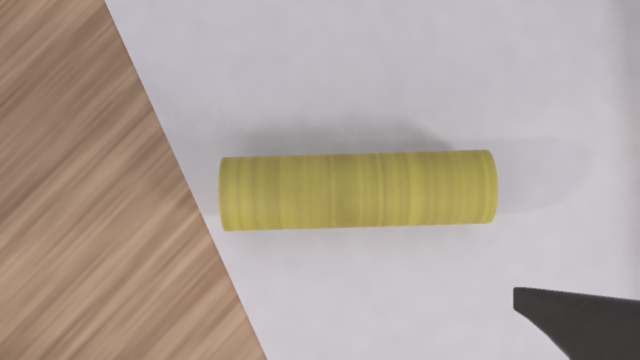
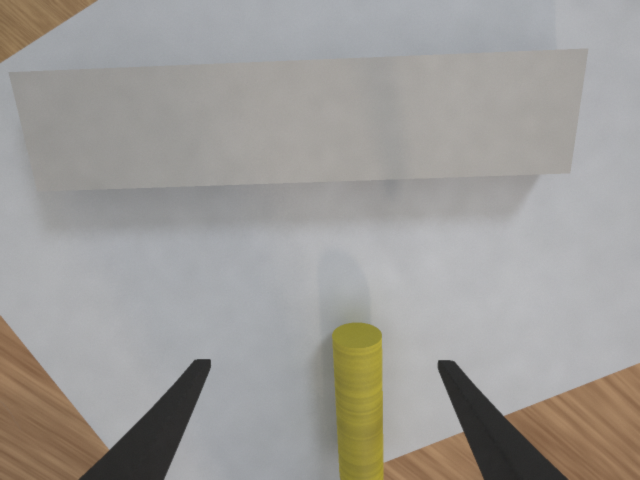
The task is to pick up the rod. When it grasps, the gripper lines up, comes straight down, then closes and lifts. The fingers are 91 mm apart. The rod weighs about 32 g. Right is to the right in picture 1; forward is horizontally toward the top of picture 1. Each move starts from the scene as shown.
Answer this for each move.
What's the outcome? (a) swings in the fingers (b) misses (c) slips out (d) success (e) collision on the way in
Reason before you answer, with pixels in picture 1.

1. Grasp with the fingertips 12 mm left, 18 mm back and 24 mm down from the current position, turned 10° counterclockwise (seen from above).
Open fingertips: (430, 56) and (482, 342)
Their height above the table: 13 mm
Way in: clear.
The fingers overlap it by 10 mm from their tips.
Width at the pads: 23 mm
Once gripped, the pads press on it about 10° from head-on.
Weight: about 32 g
Center of mass: (355, 190), 31 mm horizontally from the middle of where it's gripped
The pads can hold that.
Answer: d

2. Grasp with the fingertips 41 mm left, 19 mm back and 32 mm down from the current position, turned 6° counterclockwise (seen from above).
Open fingertips: (348, 66) and (374, 343)
Their height above the table: 5 mm
Way in: clear.
The fingers overlap it by 19 mm from their tips.
Width at the pads: 23 mm
Once gripped, the pads press on it head-on.
Weight: about 32 g
Center of mass: (355, 190), 2 mm horizontally from the middle of where it's gripped
The pads can hold that.
Answer: d

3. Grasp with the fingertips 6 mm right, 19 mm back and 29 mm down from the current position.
Open fingertips: (512, 344) and (507, 62)
Their height above the table: 8 mm
Way in: clear.
Between the pads: nothing. They close 6 mm to the side of it.
Answer: b
